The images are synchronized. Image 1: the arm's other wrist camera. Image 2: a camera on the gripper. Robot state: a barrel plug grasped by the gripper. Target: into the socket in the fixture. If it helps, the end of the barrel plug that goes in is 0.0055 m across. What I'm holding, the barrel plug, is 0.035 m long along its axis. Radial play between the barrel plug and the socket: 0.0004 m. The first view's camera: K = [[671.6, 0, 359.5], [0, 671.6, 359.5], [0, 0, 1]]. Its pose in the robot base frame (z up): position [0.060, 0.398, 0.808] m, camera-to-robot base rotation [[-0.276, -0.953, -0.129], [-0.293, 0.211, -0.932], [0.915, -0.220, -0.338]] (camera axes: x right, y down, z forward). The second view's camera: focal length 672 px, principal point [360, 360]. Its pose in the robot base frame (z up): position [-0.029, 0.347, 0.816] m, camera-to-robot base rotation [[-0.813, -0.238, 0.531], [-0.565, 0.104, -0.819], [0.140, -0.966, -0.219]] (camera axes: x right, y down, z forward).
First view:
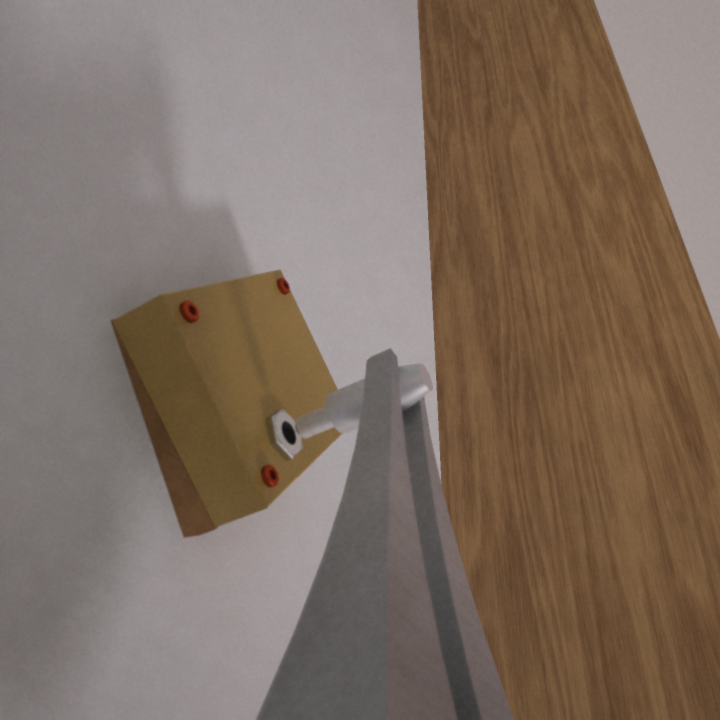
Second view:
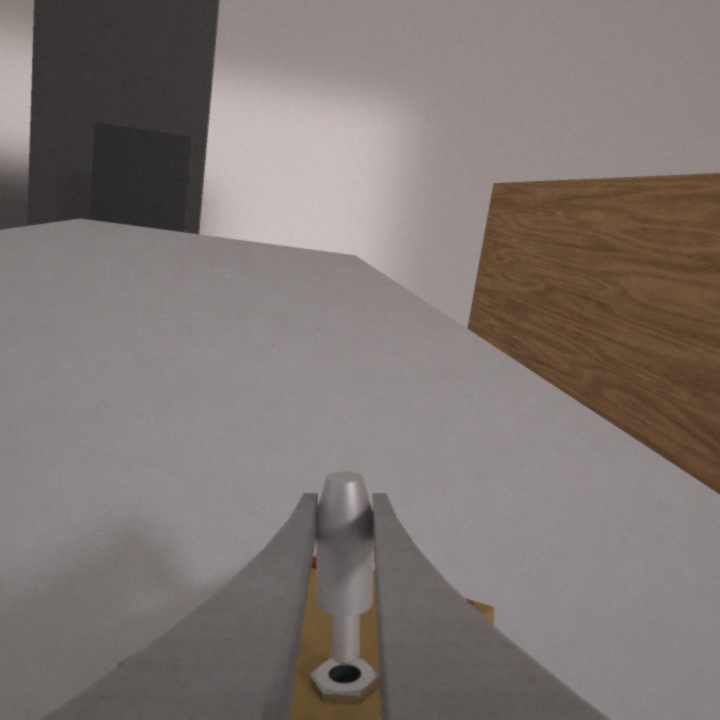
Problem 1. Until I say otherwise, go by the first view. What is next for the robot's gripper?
It's lined up and straight, so slide it straight in.
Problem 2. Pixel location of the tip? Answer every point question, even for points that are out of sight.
[299, 428]
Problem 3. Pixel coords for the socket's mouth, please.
[288, 432]
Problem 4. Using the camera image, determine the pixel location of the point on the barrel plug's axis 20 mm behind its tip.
[369, 400]
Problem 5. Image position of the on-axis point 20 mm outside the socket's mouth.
[358, 404]
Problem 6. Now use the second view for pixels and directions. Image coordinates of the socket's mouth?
[344, 673]
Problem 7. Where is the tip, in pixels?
[344, 658]
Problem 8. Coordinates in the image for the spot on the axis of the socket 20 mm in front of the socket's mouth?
[344, 571]
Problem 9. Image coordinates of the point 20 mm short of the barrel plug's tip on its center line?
[344, 555]
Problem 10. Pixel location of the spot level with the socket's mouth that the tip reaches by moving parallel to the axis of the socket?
[344, 674]
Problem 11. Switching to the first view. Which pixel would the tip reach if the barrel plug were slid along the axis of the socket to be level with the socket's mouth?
[288, 433]
